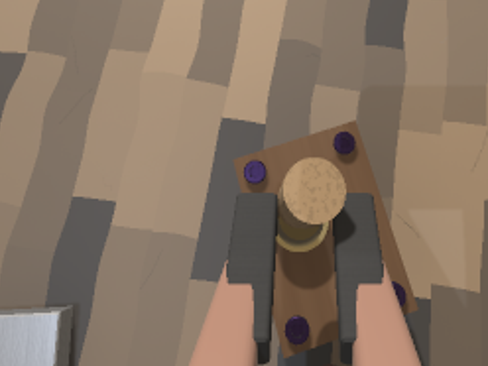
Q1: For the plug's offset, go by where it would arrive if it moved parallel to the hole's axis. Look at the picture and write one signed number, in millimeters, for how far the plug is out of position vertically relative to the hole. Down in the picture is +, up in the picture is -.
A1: -3.6 mm
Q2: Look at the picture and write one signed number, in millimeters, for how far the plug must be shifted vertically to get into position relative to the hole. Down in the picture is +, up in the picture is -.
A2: +3.6 mm
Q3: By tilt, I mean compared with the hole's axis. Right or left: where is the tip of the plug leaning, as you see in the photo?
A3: left
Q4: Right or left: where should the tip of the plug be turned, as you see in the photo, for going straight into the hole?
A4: right
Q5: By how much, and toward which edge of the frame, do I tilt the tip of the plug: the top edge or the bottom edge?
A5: 8° toward the top edge
